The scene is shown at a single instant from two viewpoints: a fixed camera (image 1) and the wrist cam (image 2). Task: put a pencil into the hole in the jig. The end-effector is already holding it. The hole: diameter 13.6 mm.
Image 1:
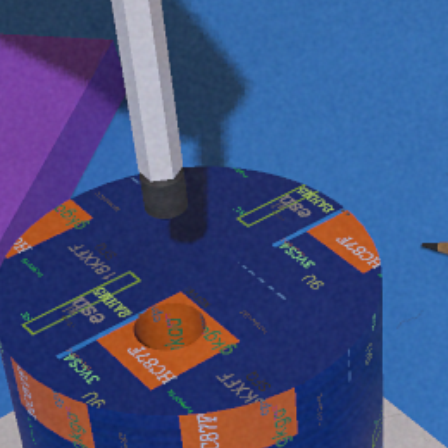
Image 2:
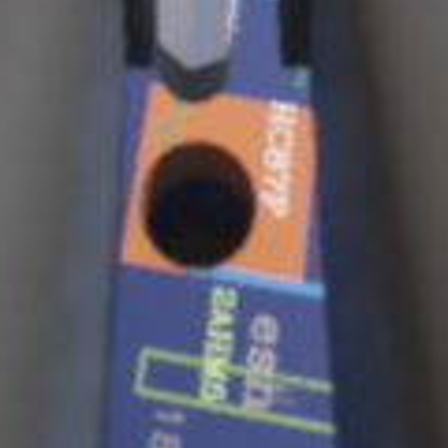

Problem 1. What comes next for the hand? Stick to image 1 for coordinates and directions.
Swing the pencil's tail end 2° further from the camera, pivoting on its leading end. Move the pencil 2.2 mm to the left and 2.8 mm further from the camera. Then push it straight in.
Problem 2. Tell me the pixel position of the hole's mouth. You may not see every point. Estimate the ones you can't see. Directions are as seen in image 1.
(169, 326)
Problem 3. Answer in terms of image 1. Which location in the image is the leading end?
(166, 209)
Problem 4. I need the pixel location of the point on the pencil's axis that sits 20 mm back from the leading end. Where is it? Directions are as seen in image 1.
(153, 117)
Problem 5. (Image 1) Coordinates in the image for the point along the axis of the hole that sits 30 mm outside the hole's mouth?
(152, 199)
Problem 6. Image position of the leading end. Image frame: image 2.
(194, 69)
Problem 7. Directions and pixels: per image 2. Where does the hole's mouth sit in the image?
(198, 203)
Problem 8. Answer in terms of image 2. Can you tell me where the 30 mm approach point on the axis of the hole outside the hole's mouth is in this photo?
(193, 105)
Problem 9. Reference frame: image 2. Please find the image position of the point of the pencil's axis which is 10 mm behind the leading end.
(196, 26)
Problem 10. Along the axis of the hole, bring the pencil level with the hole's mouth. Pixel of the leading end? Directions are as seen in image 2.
(198, 169)
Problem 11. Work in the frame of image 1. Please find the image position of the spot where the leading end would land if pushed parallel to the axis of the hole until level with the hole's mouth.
(182, 334)
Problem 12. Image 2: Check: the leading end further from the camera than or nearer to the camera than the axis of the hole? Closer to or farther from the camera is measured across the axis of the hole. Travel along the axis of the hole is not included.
Further
